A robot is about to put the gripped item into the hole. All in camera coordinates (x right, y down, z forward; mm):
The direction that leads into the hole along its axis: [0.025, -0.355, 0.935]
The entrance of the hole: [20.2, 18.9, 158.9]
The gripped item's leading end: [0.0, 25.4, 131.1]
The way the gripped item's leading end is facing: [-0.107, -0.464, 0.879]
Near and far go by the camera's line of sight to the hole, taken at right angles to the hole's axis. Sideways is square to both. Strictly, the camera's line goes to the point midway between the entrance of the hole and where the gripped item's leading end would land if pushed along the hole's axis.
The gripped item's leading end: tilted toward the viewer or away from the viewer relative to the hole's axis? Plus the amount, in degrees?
8 degrees toward
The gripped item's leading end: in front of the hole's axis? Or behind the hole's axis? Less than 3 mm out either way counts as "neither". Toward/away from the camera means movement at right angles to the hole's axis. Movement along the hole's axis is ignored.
in front
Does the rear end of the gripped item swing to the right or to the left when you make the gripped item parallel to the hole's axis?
left
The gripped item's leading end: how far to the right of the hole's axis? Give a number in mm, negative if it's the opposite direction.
-19.0
